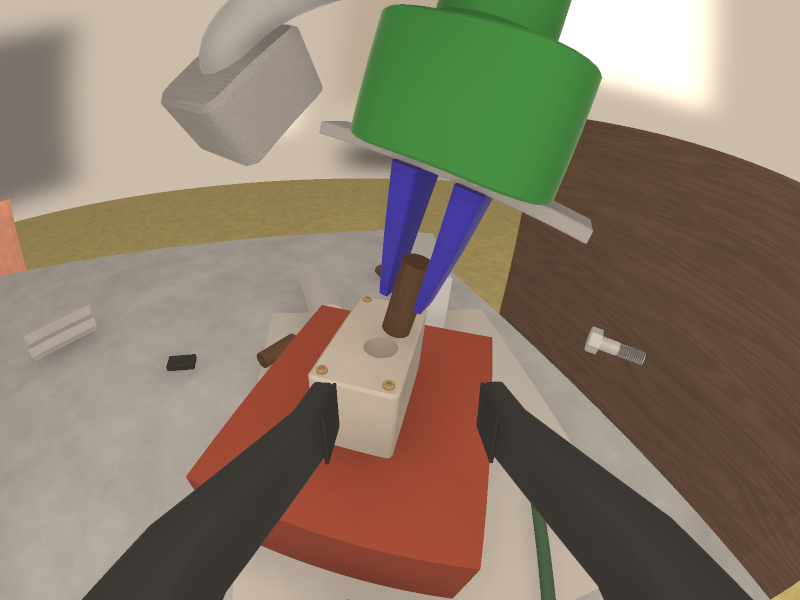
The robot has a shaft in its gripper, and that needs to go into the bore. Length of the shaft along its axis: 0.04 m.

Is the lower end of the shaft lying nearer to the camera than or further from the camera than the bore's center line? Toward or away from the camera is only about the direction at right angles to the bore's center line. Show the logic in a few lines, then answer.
Bottom at [396, 328], bore at [380, 347]
Gap along the axis ≈ 1.7 mm
Pushed straight in, it lands at [395, 331]
Its miss has a component of 17.6 px further from the camera
Scale that way ≈ 1.15 px/mm
Offset = 17.6 / 1.15 = 15.3 mm
=> further

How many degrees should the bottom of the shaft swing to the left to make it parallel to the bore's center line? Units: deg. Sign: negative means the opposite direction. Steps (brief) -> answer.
Bottom at [396, 328]
30 mm back along its center line: [412, 280]
If it were straight, that would be at [401, 275]
The difference has a component of 11.5 px to the right
At about 2.12 px/mm, that's 11.5 / 2.12 = 5.4 mm
Its top leans asin(5.4 / 30) = 10° that way, so its bottom points to the left
=> -10

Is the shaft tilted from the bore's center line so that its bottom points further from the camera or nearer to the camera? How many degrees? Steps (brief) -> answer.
If it were straight, the shaft would be seen about 57° from end-on
It's seen about 52° from end-on
Its top leans 57 - 52 = 5° nearer to the camera, so its bottom points further from the camera
=> further, 5°
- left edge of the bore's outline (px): [363, 346]
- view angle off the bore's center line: 53°
